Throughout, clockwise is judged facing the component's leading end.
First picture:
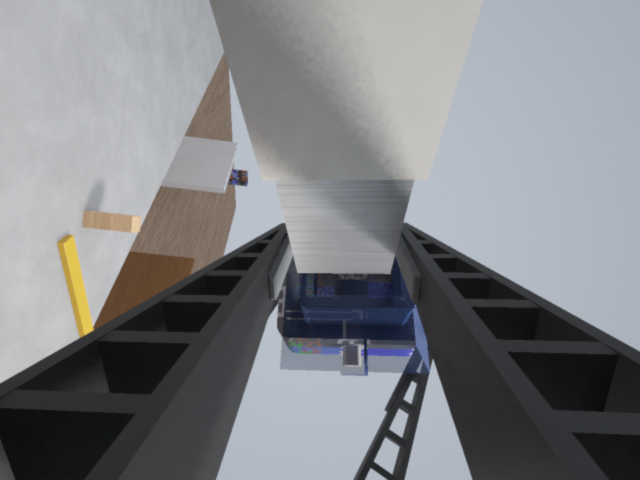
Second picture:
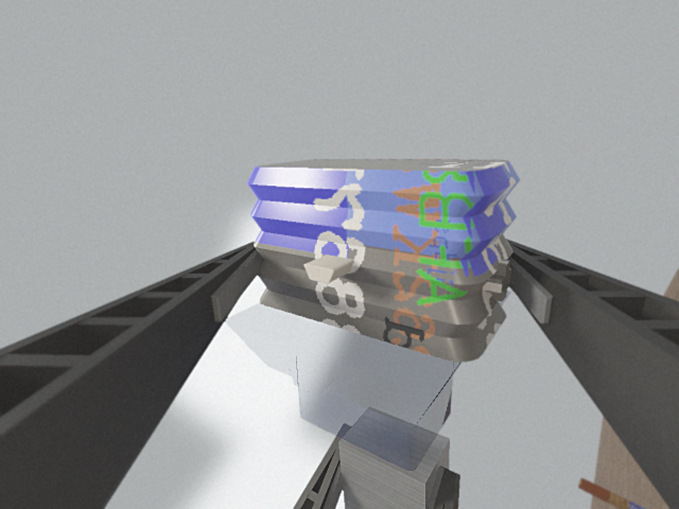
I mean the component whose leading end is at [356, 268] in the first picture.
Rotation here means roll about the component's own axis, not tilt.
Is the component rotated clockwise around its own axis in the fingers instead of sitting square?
No
